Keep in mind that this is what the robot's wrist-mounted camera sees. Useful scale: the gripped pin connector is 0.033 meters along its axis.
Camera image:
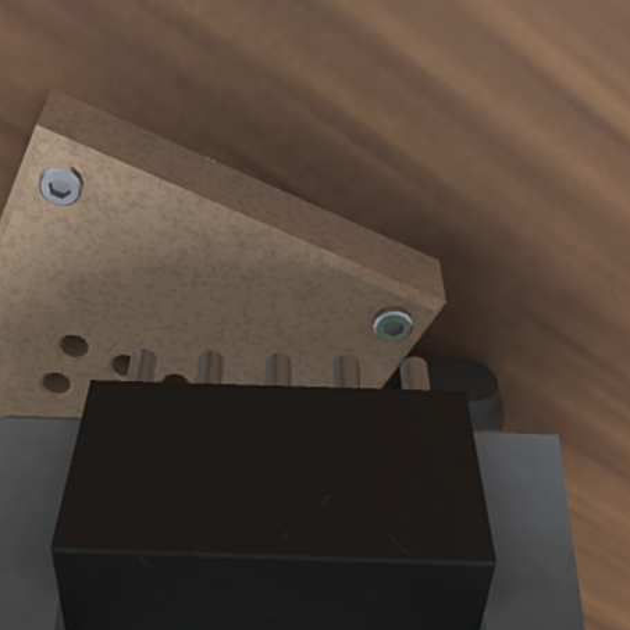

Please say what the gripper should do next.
Roll the gripped pin connector 25 degrees clockwise, as seen from its rear end. Move the gripped pin connector 14.9 mm left and 24.4 mm to the far side. Then guide it straight in.
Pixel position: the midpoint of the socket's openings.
(164, 404)
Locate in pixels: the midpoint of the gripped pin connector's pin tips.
(277, 388)
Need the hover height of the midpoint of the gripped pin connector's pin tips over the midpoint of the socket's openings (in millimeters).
21.7
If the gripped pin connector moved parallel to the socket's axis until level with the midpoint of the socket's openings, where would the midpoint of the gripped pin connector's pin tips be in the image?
(280, 283)
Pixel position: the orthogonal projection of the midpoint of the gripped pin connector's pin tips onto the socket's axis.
(148, 511)
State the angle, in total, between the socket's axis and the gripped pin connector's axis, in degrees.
0
